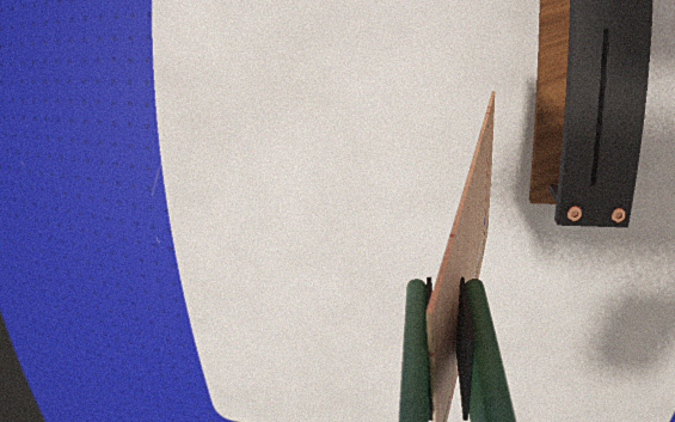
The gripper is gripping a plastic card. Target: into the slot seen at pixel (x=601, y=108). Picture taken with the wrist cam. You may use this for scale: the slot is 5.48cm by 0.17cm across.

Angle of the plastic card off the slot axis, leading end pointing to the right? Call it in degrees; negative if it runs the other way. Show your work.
Leading end at (490,168)
50 mm back along its center line: (465,276)
If it were straight, that would be at (508,230)
The difference has a component of 38.9 px to the left
At about 4.34 px/mm, that's 38.9 / 4.34 = 9.0 mm
Its back end leans asin(9.0 / 50) = 10° that way, so its leading end points to the right
=> 10
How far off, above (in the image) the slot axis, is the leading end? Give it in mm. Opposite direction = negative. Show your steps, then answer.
Leading end at (490,168), slot at (601,108)
Gap along the axis ≈ 8.6 mm
Pushed straight in, it lands at (488,161)
Its miss has a component of 59.8 px toward the bottom of the picture
Scale that way ≈ 2.9 px/mm
Offset = 59.8 / 2.9 = 20.6 mm
=> -20.6
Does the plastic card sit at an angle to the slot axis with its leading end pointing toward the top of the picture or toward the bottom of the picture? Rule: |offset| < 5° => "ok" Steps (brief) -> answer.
Leading end at (490,168)
50 mm back along its center line: (465,276)
If it were straight, that would be at (508,230)
The difference has a component of 51.9 px toward the bottom of the picture
At about 3.93 px/mm, that's 51.9 / 3.93 = 13.2 mm
Its back end leans asin(13.2 / 50) = 15° that way, so its leading end points toward the top of the picture
=> up
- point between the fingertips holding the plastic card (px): (444,315)
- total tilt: 19°
